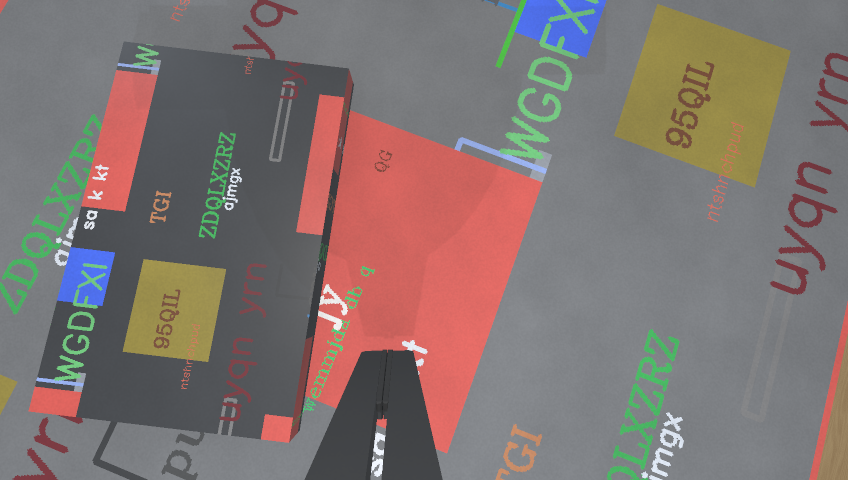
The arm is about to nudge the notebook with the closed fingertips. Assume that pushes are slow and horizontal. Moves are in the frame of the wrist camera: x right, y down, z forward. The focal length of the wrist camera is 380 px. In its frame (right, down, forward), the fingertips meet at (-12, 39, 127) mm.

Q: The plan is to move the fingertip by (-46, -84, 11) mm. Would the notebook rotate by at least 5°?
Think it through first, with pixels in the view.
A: The push goes from (388, 356) to (263, 116).
In the view, it goes mostly up.
The center of mass is at (209, 230).
The push's line passes right of the center of mass.
Pushing up, right of the center of mass, turns it counterclockwise.
Answer: Yes

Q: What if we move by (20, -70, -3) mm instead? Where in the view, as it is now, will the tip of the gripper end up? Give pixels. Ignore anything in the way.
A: (448, 143)
